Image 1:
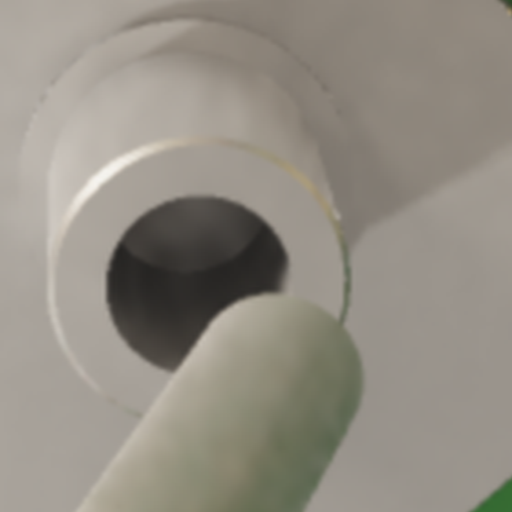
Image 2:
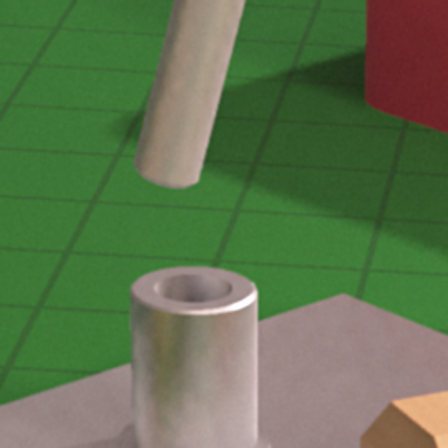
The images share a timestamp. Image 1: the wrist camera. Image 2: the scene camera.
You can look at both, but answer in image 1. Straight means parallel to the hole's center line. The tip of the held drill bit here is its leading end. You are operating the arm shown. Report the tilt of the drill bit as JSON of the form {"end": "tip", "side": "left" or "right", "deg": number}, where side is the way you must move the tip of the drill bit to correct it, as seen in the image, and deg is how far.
{"end": "tip", "side": "left", "deg": 14}
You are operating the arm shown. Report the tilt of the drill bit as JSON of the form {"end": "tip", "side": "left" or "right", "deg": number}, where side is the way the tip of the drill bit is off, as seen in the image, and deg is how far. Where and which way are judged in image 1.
{"end": "tip", "side": "right", "deg": 14}
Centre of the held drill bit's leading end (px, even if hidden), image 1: (282, 371)
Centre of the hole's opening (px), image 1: (199, 286)
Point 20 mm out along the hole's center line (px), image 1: (213, 392)
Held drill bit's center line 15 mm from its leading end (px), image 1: (226, 461)
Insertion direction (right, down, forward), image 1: [0.01, -0.35, 0.94]
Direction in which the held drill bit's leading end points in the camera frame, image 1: [0.25, -0.35, 0.90]
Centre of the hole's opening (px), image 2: (193, 288)
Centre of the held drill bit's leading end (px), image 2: (164, 177)
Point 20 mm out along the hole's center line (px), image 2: (192, 154)
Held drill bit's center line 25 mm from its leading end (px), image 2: (207, 9)
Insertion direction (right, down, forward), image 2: [-0.06, 0.89, 0.45]
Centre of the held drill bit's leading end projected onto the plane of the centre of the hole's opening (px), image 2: (165, 287)
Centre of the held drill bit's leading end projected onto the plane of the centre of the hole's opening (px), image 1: (265, 285)
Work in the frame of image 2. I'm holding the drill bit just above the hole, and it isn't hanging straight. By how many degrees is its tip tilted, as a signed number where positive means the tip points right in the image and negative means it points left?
-14°
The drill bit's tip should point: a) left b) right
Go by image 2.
b
